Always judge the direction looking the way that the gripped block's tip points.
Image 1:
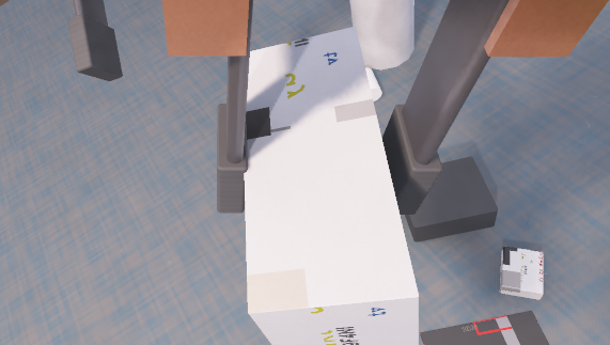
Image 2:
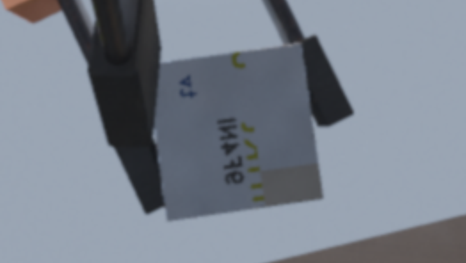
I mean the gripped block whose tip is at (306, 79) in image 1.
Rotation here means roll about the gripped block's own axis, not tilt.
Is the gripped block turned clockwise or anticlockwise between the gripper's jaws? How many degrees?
17.7 degrees anticlockwise
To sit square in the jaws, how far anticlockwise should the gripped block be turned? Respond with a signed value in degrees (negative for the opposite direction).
-17.7
